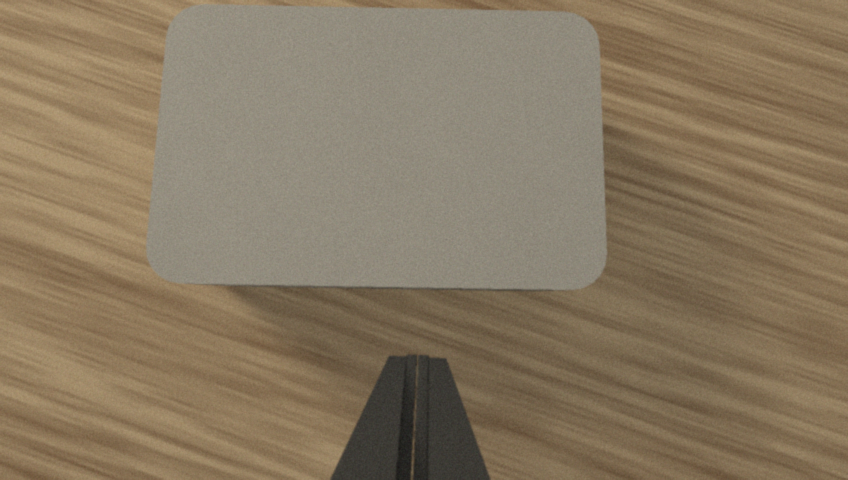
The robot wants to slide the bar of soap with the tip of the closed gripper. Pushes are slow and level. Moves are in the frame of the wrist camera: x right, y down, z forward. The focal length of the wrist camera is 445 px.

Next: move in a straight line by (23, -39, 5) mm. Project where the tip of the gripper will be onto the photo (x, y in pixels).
(522, 185)

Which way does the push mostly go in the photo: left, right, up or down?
up

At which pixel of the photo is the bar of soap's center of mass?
(385, 161)

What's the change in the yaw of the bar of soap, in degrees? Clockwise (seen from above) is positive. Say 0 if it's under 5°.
-26

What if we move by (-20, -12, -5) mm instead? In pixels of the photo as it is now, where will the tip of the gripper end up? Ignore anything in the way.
(315, 321)
